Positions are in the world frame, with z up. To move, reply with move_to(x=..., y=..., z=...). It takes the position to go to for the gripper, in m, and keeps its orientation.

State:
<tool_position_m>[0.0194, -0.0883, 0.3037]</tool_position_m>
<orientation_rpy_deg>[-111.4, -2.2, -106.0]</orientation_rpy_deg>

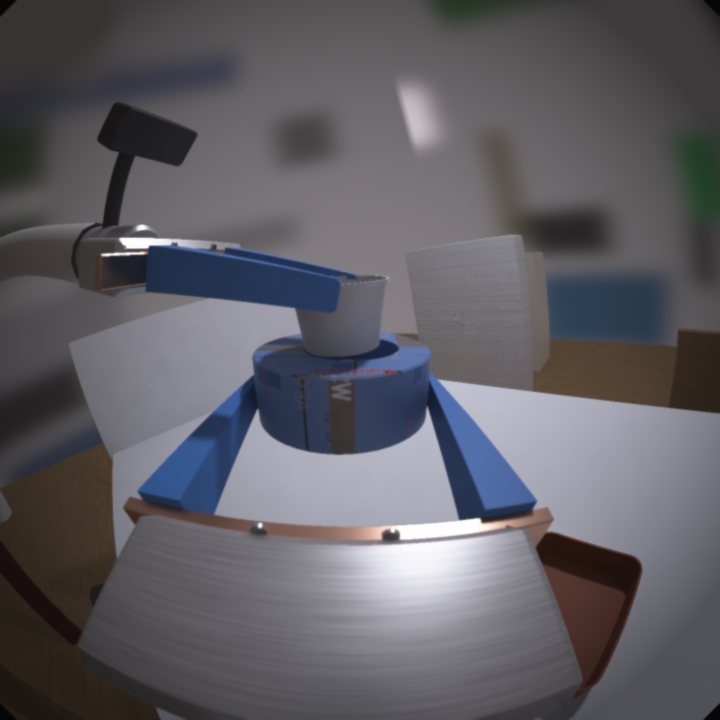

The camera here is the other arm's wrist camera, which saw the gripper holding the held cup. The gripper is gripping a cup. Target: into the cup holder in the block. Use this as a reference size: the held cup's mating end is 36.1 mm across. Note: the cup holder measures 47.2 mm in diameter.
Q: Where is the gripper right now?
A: [0.0194, -0.0883, 0.3037]
